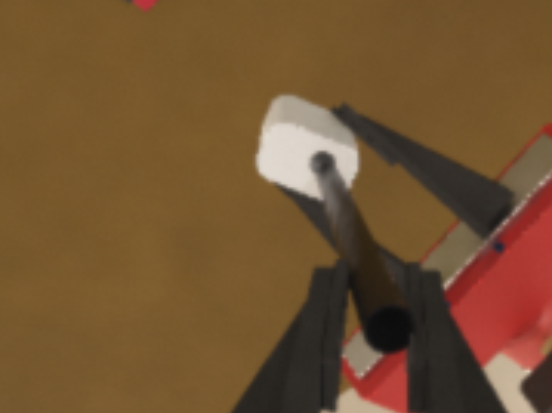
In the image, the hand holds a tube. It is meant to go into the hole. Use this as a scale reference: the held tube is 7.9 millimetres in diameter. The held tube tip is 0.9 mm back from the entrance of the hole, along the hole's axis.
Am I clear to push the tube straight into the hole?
Not yet. Swing the tube's back end 3° left and 11° to the far side, pivoting on its tip. Move the tube 1 mm left and 4 mm to the near side. Then push it straight in.
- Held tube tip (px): [328, 175]
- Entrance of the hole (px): [322, 164]
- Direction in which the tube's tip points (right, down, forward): [-0.13, -0.30, 0.94]
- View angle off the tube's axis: 10°
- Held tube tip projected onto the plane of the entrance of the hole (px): [327, 174]
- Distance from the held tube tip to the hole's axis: 4 mm
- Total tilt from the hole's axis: 12°
